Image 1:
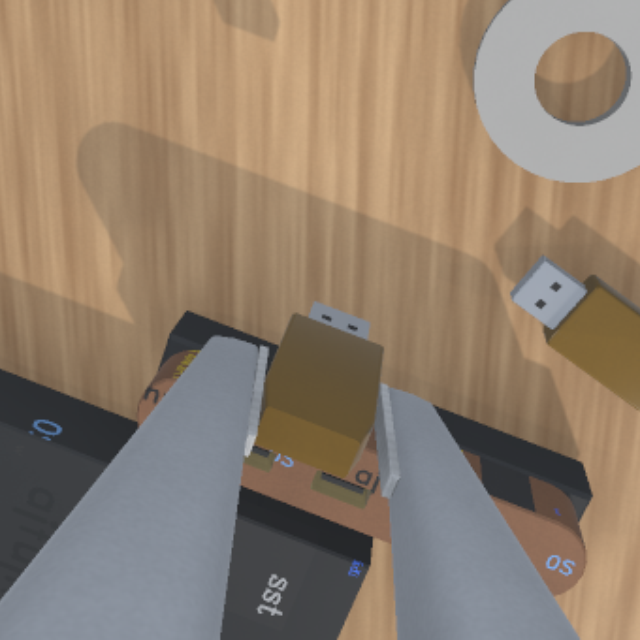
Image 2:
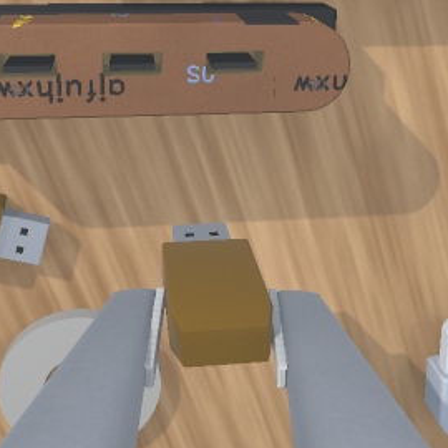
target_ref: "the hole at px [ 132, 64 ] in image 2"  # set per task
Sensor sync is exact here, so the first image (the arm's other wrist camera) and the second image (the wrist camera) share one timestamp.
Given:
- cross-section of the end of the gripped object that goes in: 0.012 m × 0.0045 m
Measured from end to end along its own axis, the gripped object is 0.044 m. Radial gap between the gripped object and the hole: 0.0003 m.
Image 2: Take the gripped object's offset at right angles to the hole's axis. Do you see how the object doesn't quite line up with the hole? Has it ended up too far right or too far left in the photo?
It's ended up too far right.
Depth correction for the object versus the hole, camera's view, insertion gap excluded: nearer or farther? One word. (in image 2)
nearer
